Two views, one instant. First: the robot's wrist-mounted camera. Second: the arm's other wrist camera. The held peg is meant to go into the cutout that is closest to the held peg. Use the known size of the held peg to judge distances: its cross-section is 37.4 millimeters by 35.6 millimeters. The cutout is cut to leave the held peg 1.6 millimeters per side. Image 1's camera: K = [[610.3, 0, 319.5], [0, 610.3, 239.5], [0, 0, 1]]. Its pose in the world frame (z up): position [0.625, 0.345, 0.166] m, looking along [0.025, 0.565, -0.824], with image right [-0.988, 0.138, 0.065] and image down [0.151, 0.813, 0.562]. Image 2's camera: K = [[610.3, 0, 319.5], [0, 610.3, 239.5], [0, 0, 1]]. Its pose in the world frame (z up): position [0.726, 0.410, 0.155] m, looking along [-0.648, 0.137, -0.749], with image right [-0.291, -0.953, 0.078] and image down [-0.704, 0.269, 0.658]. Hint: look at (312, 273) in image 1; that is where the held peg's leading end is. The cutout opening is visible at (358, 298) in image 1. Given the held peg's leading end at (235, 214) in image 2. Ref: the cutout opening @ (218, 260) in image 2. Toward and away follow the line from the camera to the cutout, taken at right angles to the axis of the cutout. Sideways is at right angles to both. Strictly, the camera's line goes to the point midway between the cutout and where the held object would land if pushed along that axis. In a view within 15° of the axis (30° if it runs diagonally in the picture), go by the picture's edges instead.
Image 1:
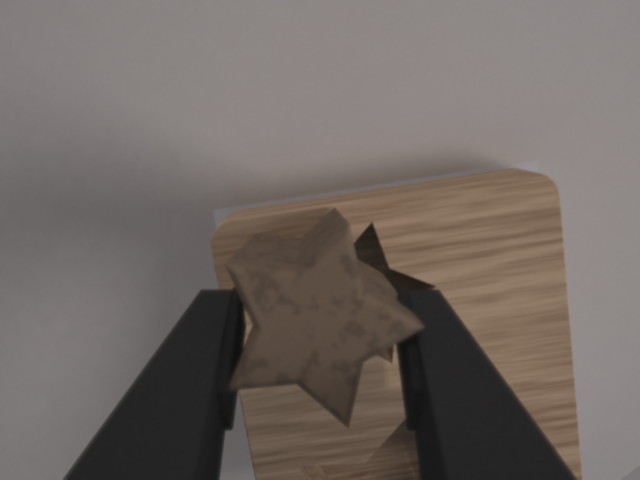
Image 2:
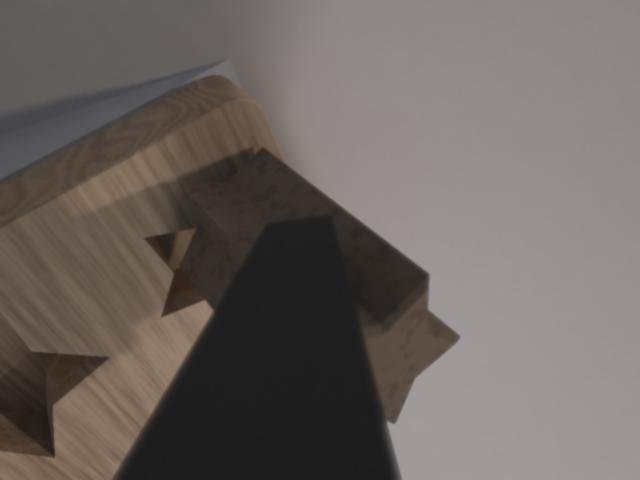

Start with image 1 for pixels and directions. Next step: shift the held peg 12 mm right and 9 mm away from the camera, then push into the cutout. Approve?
No. Swing the held peg's rear end 5° away from the camera, pivoting on its leading end. Roll it 9° counterclockwise, as seen from its rear end. Then make that move, and slide it straight in.
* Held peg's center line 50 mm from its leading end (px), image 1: (314, 310)
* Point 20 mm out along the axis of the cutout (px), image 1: (363, 319)
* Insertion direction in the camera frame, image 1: [0.00, -0.19, 0.98]
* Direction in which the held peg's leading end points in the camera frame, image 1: [-0.02, -0.10, 1.00]
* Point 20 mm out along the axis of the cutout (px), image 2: (244, 301)
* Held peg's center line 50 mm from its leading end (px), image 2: (341, 319)
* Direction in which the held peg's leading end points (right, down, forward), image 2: [-0.53, -0.47, 0.70]
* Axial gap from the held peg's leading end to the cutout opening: 2 mm
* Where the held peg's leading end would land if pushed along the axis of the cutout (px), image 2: (233, 210)
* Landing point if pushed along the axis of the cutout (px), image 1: (312, 271)
